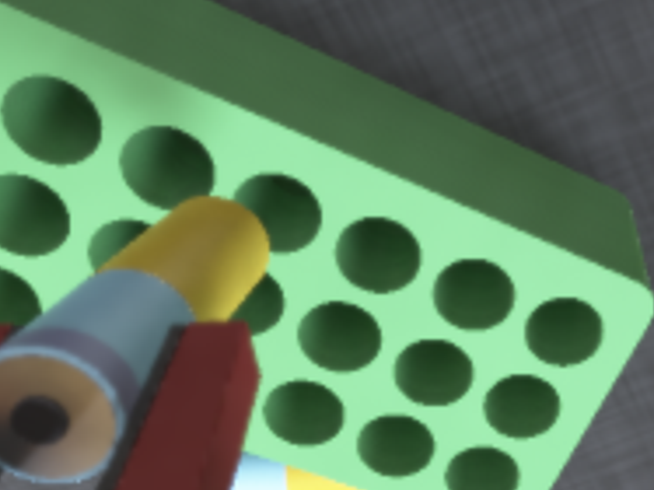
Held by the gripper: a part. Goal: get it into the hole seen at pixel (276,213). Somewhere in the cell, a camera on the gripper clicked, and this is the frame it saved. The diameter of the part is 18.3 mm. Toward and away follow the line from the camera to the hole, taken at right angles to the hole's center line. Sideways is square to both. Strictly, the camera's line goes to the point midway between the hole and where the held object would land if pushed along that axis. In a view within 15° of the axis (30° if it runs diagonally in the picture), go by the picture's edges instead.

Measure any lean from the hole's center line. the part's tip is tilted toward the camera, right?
no
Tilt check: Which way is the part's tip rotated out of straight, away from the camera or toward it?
The tip is rotated 4° away from the camera.
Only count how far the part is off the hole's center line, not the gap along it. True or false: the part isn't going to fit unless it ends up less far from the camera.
False
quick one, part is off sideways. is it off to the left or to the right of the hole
to the left
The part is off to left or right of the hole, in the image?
Left
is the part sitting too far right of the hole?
no
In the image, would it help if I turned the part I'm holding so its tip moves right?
No
